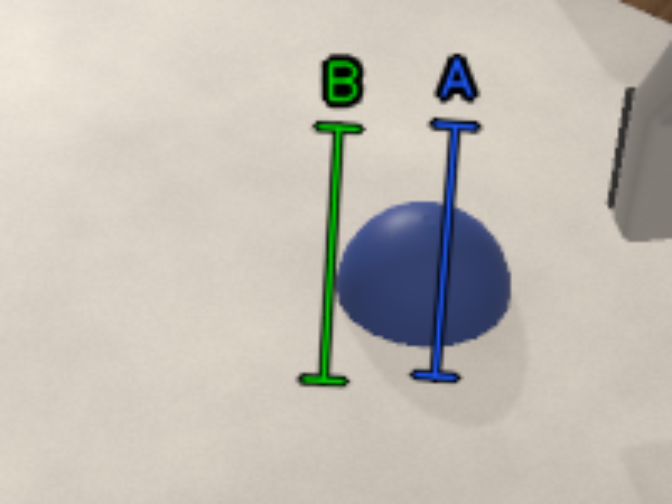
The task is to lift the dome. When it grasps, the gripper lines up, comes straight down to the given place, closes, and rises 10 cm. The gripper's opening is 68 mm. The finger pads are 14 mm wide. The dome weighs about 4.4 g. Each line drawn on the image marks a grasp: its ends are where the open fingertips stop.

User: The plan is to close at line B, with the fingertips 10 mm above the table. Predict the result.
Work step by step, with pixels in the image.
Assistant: Open fingertips: (323, 380) and (338, 127)
Way in: clear.
The fingers overlap it by 2 mm from their tips.
They meet a corner or a slope.
That's too steep for friction to hold.
Answer: It slips out as the fingers close.
